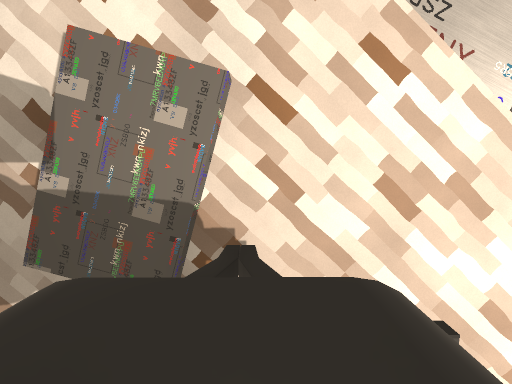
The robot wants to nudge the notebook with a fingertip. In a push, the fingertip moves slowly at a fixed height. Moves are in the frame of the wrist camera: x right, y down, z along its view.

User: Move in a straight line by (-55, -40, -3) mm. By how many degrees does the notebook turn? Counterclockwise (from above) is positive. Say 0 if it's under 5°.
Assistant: 0

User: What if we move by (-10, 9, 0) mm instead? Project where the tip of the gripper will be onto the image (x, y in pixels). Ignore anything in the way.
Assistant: (223, 270)

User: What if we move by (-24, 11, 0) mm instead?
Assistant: (200, 273)

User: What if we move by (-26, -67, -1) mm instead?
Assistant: (196, 140)

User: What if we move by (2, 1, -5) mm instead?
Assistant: (244, 258)

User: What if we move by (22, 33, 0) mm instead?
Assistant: (277, 310)
